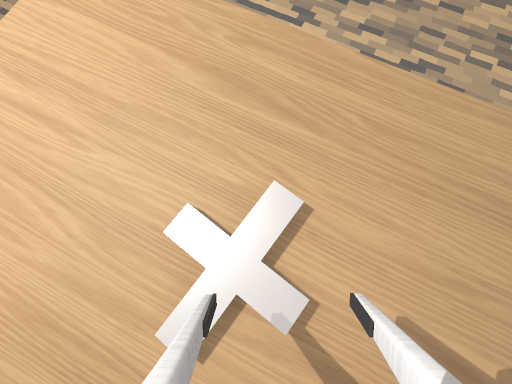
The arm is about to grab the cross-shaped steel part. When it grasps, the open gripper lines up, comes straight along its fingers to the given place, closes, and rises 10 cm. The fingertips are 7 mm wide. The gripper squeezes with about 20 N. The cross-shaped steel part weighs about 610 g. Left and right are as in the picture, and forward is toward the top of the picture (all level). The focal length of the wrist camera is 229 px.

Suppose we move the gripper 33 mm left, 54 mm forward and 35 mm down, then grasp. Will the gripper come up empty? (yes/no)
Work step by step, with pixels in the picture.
Open fingertips: (182, 207) and (277, 206)
Their height above the table: 22 mm
Way in: clear.
Between the pads: nothing. They close 9 mm short of it.
Answer: yes
